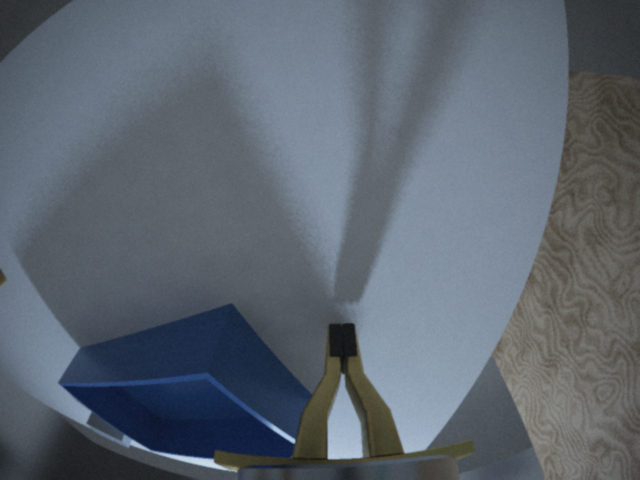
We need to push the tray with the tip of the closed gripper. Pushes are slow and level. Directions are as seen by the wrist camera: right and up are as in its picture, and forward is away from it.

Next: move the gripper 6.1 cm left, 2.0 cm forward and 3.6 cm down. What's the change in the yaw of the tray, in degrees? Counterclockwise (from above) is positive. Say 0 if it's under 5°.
0

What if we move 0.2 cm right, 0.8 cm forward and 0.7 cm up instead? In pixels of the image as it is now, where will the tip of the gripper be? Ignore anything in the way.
(343, 316)

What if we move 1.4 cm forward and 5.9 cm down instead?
(337, 412)

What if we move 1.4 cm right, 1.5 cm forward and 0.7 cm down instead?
(362, 335)
